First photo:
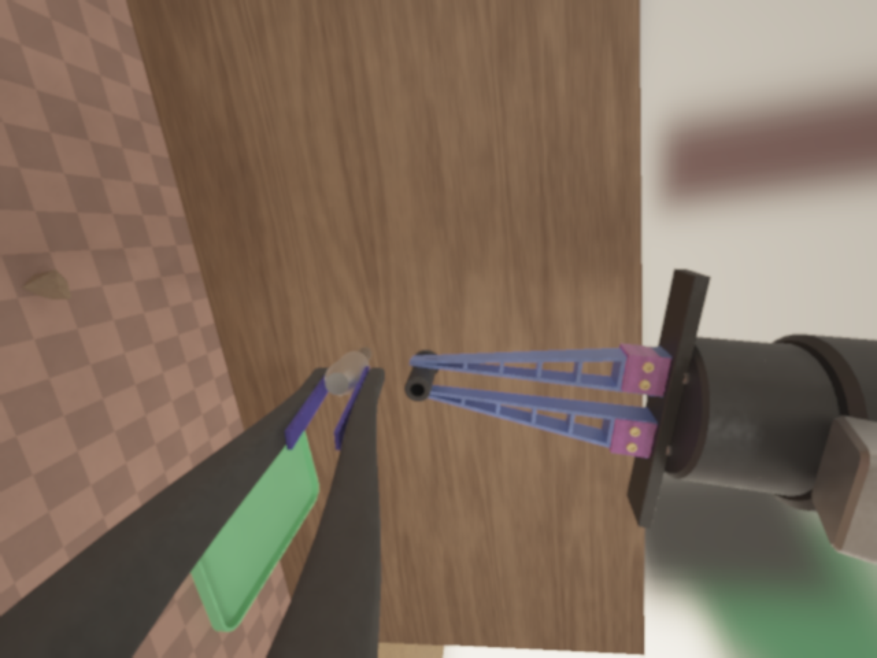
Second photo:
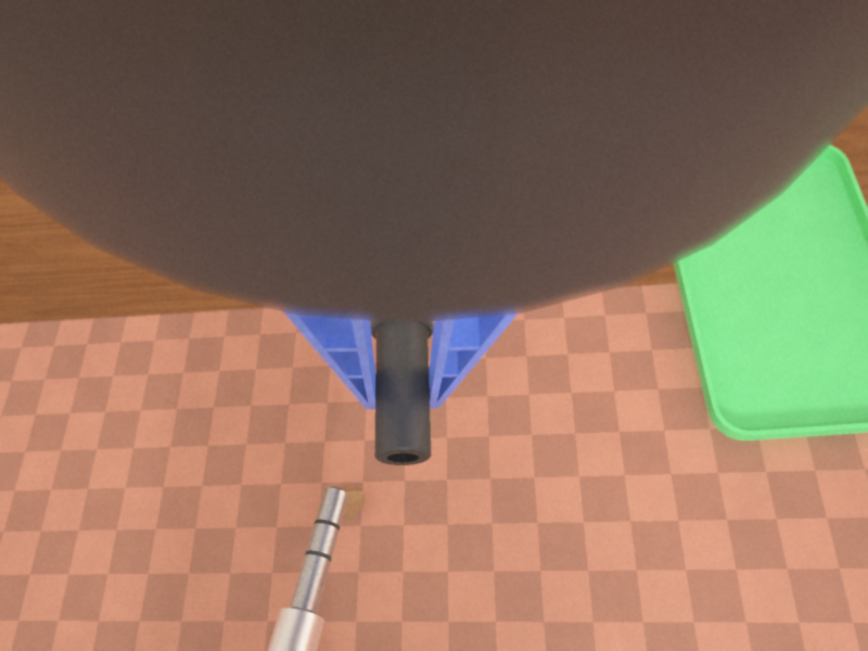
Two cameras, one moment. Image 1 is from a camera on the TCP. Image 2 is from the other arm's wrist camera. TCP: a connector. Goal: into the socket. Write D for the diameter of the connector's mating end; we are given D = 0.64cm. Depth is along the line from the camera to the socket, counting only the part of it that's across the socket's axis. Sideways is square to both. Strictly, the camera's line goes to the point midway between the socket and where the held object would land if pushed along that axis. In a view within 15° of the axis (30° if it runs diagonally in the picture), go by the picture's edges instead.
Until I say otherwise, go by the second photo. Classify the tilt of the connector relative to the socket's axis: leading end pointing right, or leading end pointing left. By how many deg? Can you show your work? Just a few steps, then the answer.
Leading end at (336, 489)
30 mm back along its center line: (301, 615)
If it were straight, that would be at (331, 620)
The difference has a component of 28.8 px left
At about 4.47 px/mm, that's 28.8 / 4.47 = 6.4 mm
Its tail end leans asin(6.4 / 30) = 12° that way, so its leading end points right
Final answer: 12° right

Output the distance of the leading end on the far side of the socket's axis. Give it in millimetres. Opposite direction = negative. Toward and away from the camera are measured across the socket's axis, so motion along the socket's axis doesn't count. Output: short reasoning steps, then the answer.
The second photo: leading end at (336, 489), socket at (403, 457)
The first photo: leading end at (365, 353), socket at (417, 390)
Let g be the gap along the axis, d the offset away from the second photo's camera, and s the offset to the right in the second photo
s ≈ -15.3 mm
In the second photo it looks 7.6 mm out along the axis: 0.96 g + 0.29 d + 0.02 s = 7.6
In the first photo it looks -27.6 mm across the axis (right is positive): -0.98 d + 0.22 s = -27.6
Solving: g = 0.8 mm, d = 24.7 mm
Final answer: 24.7

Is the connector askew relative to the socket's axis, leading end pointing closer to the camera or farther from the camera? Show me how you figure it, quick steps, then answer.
If it were straight, the connector would be seen about 76° from end-on
It's seen about 69° from end-on
Its tail end leans 76 - 69 = 7° closer to the camera, so its leading end points farther from the camera
Final answer: Farther

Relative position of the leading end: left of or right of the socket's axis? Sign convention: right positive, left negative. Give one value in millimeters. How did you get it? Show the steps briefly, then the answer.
Leading end at (336, 489), socket at (403, 457)
Gap along the axis ≈ 0.7 mm
Pushed straight in, it lands at (337, 487)
Its miss has a component of 65.1 px left
Scale that way ≈ 4.27 px/mm
Offset = 65.1 / 4.27 = 15.2 mm
Final answer: -15.2
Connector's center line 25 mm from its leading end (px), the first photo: (356, 362)
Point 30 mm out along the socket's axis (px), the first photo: (406, 423)
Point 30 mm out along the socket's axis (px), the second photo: (404, 605)
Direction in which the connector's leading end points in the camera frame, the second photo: [0.18, -0.79, 0.59]
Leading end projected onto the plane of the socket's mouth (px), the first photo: (365, 352)

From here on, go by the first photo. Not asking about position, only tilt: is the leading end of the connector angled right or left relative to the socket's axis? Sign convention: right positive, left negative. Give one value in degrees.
-2

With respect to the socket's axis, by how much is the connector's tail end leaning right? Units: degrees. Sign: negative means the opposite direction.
2
